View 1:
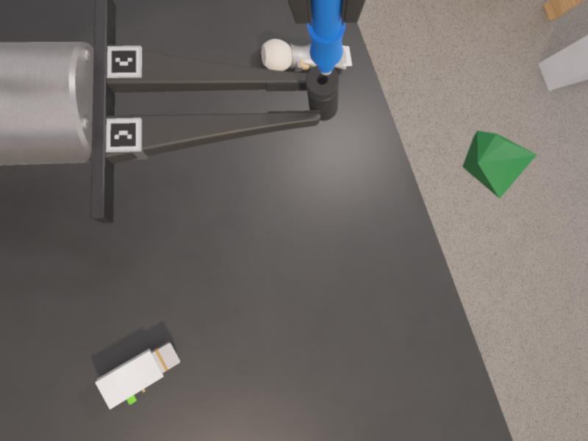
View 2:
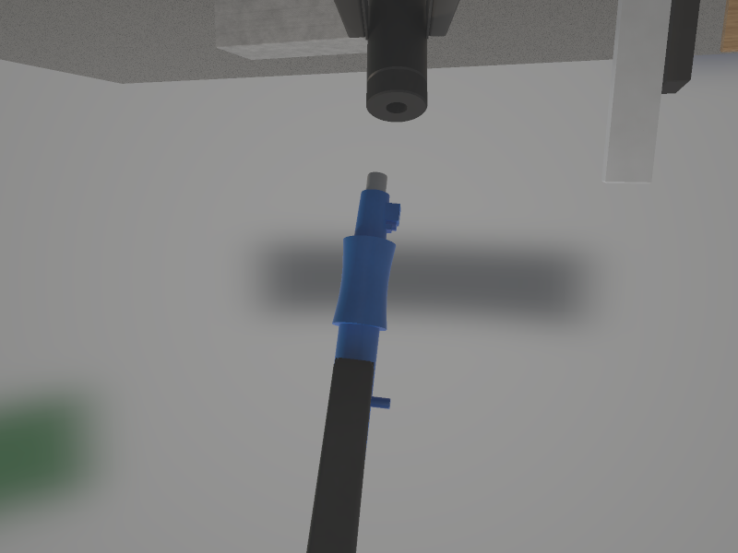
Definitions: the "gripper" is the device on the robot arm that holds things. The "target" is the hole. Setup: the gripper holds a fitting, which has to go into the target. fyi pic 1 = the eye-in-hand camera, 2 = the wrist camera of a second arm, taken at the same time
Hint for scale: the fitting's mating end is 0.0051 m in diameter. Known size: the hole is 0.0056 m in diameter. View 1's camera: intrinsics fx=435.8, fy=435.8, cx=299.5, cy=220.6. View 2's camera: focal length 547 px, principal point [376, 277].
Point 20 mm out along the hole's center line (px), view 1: [321, 57]
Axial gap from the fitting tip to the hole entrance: 18 mm
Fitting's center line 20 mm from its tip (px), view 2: [368, 251]
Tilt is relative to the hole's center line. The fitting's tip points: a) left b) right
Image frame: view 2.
b
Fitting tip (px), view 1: [326, 69]
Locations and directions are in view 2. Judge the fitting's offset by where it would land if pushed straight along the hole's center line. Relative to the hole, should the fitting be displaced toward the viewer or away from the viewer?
Toward the viewer
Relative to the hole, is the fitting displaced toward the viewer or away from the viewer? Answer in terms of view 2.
Away from the viewer
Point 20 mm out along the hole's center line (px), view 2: [396, 180]
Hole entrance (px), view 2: [396, 107]
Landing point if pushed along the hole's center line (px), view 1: [326, 88]
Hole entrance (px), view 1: [322, 79]
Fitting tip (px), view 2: [377, 175]
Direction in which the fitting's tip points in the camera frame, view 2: [0.11, -0.97, 0.20]
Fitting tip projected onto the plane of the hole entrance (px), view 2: [378, 111]
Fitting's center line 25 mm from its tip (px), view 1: [326, 42]
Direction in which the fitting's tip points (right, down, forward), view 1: [0.06, 0.05, 1.00]
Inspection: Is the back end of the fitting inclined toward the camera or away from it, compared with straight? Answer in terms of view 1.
The back end is inclined 6° toward the camera.
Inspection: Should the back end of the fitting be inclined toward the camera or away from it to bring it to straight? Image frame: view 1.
The back end should be inclined 6° away from the camera.
